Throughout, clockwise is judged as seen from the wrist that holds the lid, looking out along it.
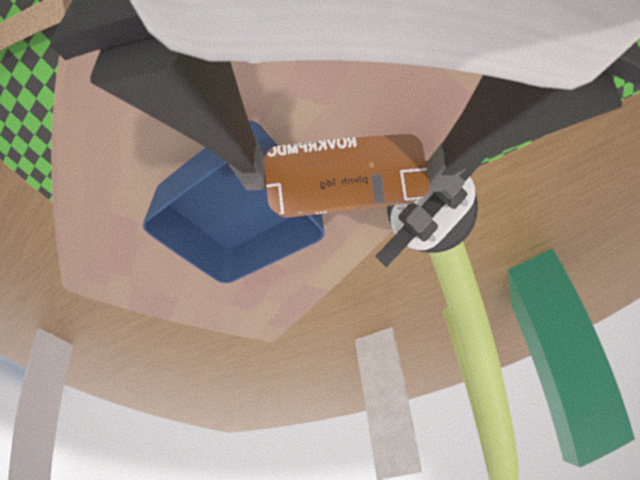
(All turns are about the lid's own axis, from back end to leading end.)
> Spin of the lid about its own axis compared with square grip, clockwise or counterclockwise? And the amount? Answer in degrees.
Counterclockwise, 7°
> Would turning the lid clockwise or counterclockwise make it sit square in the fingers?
Clockwise
